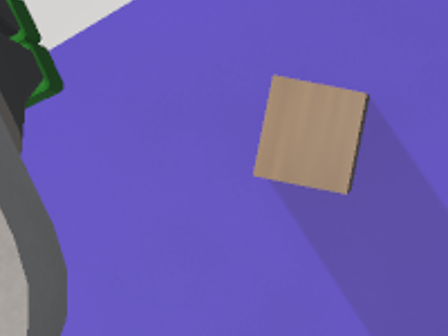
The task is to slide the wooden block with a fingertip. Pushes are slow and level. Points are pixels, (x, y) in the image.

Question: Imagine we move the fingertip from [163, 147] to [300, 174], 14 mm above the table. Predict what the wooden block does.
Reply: It slides, and turns counterclockwise by about 45° (seen from above).
